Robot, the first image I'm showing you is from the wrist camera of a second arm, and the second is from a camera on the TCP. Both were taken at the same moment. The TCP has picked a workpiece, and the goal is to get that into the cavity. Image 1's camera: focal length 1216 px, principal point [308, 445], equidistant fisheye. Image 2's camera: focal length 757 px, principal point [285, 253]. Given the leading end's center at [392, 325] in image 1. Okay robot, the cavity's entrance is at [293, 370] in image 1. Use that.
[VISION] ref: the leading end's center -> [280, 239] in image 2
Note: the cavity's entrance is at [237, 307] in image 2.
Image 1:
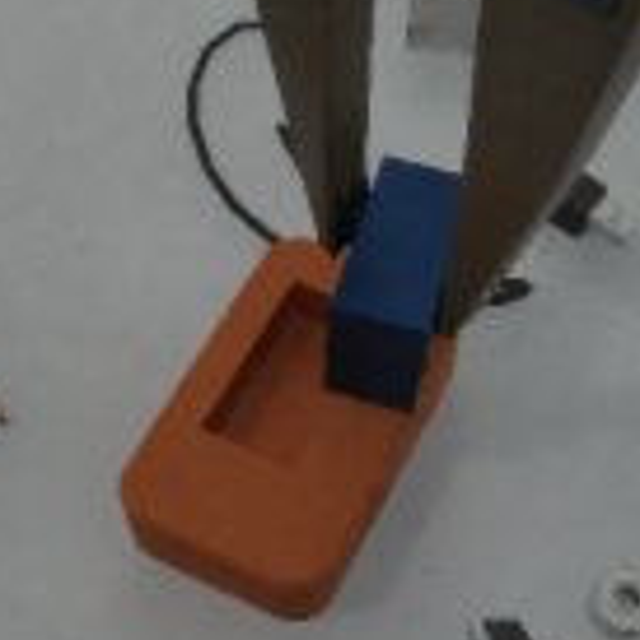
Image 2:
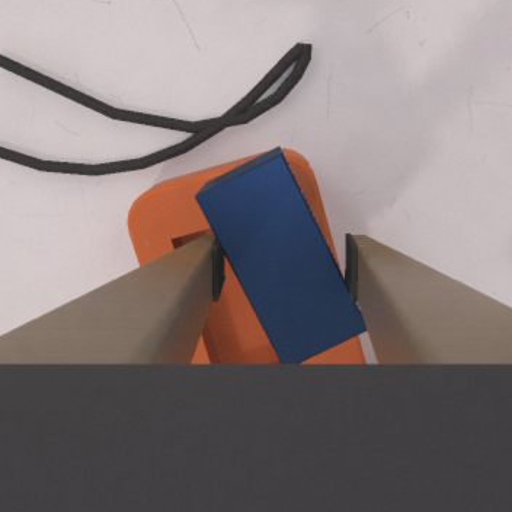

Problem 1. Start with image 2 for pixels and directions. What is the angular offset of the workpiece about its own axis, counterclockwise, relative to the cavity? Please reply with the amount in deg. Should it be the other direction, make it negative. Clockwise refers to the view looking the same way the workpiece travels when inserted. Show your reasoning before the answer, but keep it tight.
Across its leading end, its midline runs from [246, 256] to [314, 222]
Matched to the cavity, that would run from [244, 249] to [317, 228]
So it's rolled about 11° counterclockwise
Final answer: 11
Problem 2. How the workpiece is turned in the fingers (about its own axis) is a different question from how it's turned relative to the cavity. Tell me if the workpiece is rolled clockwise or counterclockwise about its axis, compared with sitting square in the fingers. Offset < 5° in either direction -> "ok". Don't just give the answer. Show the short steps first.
Across its leading end, its midline runs from [246, 256] to [314, 222]
Square in the fingers, that would run from [242, 239] to [318, 239]
So it's rolled about 26° counterclockwise
Final answer: Counterclockwise
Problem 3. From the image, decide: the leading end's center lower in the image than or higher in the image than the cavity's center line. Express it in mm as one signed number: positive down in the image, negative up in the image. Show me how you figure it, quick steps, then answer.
Leading end at [280, 239], cavity at [237, 307]
Gap along the axis ≈ 8.3 mm
Pushed straight in, it lands at [280, 233]
Its miss has a component of 73.7 px up in the image
Scale that way ≈ 3.64 px/mm
Offset = 73.7 / 3.64 = 20.2 mm
Final answer: -20.2
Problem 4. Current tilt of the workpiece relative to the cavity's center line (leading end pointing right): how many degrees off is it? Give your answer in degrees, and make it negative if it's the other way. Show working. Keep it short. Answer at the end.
Leading end at [280, 239]
30 mm back along its center line: [283, 262]
If it were straight, that would be at [279, 265]
The difference has a component of 3.5 px right
At about 4.63 px/mm, that's 3.5 / 4.63 = 0.8 mm
Its rear end leans asin(0.8 / 30) = 2° that way, so its leading end points left
Final answer: -2
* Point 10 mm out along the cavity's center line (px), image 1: [292, 347]
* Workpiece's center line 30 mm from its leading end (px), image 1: [404, 247]
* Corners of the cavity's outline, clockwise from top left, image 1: [293, 279], [381, 316], [292, 470], [199, 428]
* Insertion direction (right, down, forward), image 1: [0.01, 0.46, 0.89]
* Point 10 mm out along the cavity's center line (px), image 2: [234, 317]
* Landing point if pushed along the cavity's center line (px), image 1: [390, 345]
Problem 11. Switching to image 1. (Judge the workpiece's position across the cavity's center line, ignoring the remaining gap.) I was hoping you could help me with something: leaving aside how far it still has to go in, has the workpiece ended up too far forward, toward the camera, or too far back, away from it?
back
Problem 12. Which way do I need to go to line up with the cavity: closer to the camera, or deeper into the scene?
Closer to the camera.
